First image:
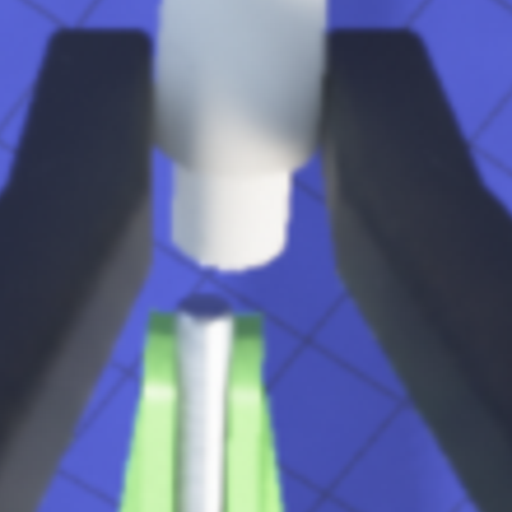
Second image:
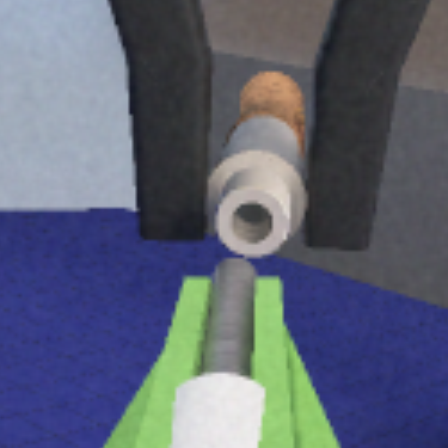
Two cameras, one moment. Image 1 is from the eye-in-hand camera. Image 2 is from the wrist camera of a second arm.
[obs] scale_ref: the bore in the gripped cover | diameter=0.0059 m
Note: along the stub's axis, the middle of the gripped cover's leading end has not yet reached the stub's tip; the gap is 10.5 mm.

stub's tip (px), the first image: (204, 305)
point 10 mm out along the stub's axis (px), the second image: (237, 253)
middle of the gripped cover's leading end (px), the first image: (227, 237)
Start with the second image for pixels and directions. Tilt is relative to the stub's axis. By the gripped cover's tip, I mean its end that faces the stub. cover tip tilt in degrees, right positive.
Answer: -2
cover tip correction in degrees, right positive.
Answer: 2
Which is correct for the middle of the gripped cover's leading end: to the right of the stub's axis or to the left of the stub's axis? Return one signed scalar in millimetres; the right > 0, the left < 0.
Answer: 2
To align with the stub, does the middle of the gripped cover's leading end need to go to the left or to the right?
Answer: left
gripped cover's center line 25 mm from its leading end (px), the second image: (259, 177)
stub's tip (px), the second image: (235, 277)
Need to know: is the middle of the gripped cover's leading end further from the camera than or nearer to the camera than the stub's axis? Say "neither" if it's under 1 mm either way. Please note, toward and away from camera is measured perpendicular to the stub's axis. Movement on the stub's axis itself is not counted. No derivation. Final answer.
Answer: nearer
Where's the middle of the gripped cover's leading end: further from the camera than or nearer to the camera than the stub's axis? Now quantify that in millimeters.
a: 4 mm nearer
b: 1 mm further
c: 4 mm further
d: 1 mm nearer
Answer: a
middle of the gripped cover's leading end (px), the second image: (251, 223)
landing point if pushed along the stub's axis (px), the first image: (224, 331)
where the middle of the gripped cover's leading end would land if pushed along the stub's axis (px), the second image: (250, 245)
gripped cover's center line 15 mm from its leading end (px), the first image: (237, 95)
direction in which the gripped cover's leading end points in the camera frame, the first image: [-0.04, 0.88, 0.48]
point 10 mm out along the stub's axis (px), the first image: (206, 217)
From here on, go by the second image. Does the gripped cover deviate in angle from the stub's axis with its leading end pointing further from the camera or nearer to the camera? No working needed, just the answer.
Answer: further
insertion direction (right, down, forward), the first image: [0.00, 0.89, 0.46]
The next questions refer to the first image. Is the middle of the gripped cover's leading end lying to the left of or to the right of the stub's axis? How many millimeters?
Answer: 2 mm right
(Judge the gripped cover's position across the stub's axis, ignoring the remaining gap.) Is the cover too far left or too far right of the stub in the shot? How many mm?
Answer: Right, 2 mm
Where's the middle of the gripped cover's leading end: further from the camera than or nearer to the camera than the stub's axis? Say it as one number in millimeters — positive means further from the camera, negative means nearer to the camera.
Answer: -4
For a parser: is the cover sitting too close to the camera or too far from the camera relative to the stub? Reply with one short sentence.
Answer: It is too close to the camera.
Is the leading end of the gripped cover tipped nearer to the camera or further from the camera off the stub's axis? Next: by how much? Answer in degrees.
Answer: 1° further
